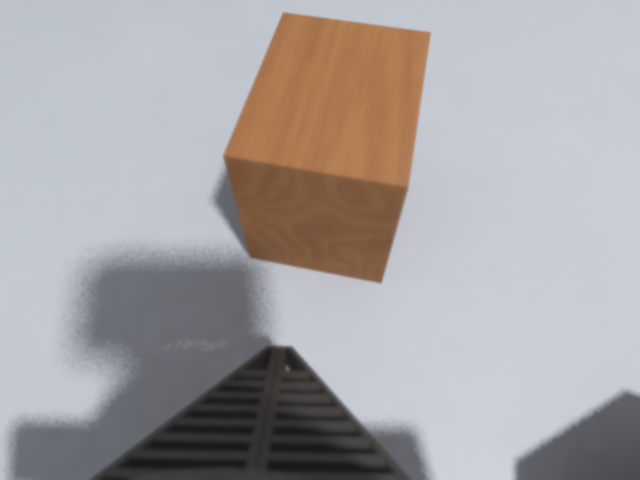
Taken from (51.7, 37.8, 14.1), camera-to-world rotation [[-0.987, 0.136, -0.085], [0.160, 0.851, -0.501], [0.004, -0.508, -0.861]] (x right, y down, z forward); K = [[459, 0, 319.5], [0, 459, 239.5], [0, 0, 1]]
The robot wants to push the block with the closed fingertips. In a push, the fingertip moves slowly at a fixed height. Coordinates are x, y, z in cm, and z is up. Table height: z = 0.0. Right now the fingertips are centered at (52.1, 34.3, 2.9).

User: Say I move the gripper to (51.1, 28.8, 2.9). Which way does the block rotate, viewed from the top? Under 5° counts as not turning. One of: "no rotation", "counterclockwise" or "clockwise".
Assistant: clockwise

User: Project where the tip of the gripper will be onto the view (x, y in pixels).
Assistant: (290, 176)

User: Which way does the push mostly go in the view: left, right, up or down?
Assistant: up

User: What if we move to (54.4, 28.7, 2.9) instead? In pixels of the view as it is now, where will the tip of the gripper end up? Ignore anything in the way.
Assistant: (181, 185)

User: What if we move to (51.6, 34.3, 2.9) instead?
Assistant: (301, 351)

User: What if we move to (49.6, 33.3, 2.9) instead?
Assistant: (369, 301)
